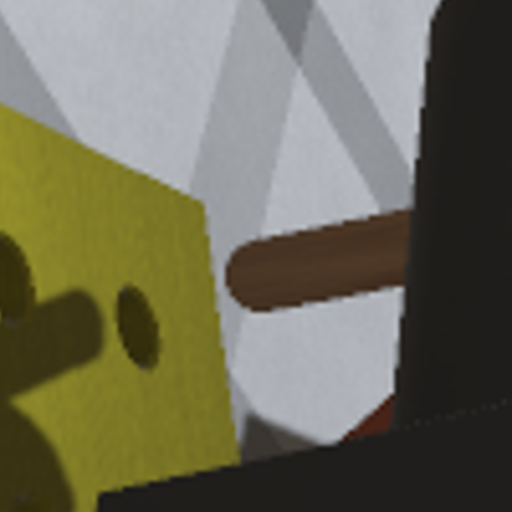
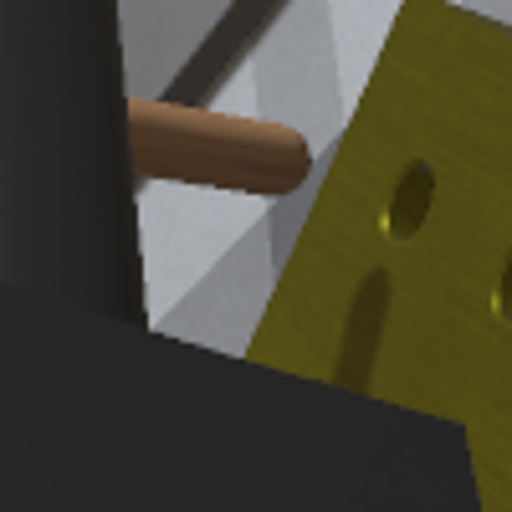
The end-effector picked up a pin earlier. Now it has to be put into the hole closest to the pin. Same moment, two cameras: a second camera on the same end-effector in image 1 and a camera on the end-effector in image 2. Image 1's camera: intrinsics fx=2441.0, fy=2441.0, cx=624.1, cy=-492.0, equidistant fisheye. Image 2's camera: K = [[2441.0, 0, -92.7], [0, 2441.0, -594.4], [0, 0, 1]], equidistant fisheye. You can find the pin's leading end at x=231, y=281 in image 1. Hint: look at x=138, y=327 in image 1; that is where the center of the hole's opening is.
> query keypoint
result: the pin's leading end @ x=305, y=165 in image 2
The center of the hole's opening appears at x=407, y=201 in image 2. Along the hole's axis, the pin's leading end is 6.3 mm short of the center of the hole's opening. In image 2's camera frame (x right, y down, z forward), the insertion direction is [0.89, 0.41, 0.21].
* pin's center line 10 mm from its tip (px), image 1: x=383, y=251
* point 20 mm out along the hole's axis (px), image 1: x=460, y=248
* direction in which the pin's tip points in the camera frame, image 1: [-0.89, 0.31, 0.33]
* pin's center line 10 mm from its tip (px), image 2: x=148, y=138
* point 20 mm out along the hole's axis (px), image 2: x=100, y=94
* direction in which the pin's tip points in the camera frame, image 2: [0.91, 0.28, 0.31]
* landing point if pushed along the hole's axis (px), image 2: x=396, y=196
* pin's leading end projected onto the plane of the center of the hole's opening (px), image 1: x=134, y=305
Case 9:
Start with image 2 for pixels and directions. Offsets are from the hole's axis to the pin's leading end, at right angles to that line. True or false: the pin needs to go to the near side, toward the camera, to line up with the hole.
True
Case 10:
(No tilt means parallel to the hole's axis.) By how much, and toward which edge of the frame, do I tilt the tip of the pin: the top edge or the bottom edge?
8° toward the bottom edge
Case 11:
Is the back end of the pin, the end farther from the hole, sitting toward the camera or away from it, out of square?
Toward the camera
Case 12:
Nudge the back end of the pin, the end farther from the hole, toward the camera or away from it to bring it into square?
Away from it
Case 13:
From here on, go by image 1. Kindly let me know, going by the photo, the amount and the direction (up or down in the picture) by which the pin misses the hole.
Up, 1.3 mm
